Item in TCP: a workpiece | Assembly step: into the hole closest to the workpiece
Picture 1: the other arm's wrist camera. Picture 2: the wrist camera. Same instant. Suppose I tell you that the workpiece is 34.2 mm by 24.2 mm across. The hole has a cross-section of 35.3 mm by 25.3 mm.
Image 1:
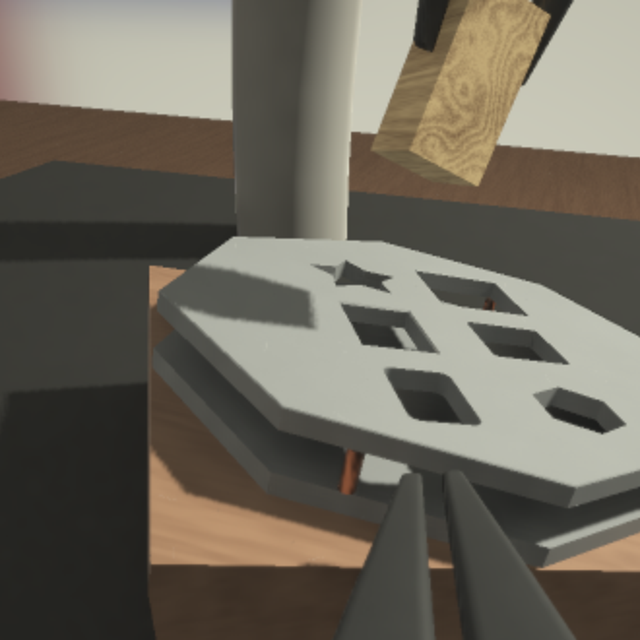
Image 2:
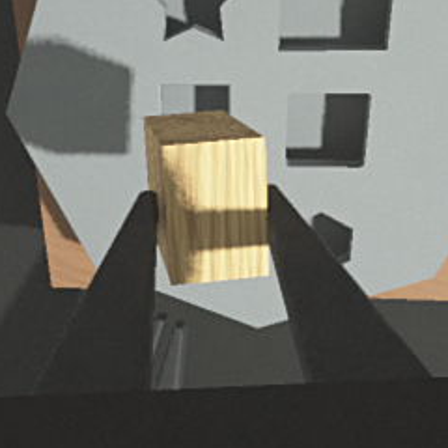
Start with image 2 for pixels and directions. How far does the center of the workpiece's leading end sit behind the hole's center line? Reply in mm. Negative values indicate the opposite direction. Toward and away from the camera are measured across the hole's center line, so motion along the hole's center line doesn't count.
-7.4

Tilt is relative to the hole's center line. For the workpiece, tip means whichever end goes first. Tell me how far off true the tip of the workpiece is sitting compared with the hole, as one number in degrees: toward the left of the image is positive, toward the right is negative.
10.9°

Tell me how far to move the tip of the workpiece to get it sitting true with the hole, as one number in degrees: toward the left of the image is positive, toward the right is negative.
-10.9°

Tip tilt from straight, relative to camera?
15.2° away from the camera.

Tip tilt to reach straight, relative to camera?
15.2° toward the camera.
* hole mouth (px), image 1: (387, 326)
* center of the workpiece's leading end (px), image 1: (422, 167)
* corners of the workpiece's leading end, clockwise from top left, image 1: (370, 150), (409, 150), (478, 186), (433, 182)
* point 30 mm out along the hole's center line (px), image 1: (409, 237)
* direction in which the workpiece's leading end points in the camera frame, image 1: [-0.39, 0.89, 0.22]
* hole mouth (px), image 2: (195, 130)
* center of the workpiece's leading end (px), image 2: (186, 168)
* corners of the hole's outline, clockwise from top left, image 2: (160, 85), (228, 85), (228, 172), (163, 172)
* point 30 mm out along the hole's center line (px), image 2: (188, 163)
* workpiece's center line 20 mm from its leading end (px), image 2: (196, 183)
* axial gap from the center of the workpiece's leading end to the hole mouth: 49.9 mm
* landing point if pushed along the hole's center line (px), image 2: (198, 111)
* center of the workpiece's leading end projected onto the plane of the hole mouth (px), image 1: (385, 318)
